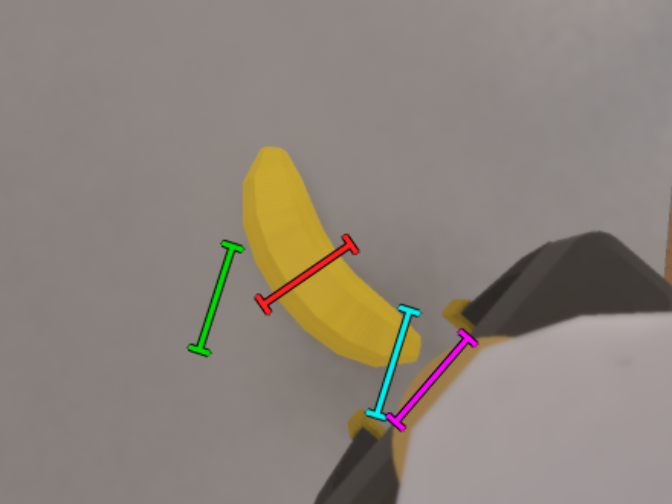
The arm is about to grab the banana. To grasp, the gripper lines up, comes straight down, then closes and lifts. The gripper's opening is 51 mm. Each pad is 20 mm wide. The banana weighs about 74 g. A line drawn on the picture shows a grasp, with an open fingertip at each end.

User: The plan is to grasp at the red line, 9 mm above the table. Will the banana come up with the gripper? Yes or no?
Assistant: Yes
